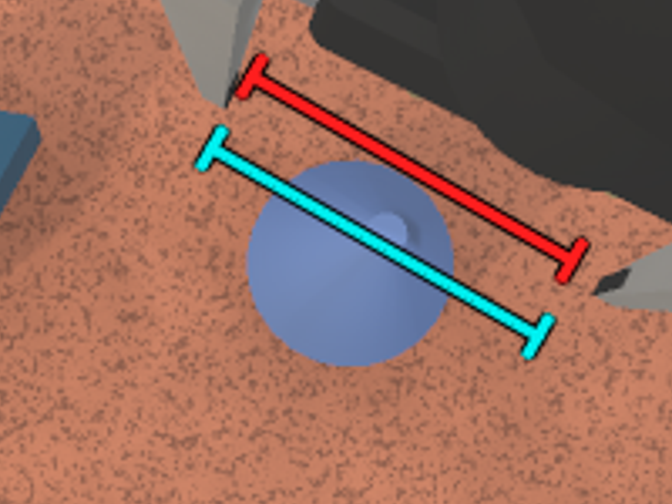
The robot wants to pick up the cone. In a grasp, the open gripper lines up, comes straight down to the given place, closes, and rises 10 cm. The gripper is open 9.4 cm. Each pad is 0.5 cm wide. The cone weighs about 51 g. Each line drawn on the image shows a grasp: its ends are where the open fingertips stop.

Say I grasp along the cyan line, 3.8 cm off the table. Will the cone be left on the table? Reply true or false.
false
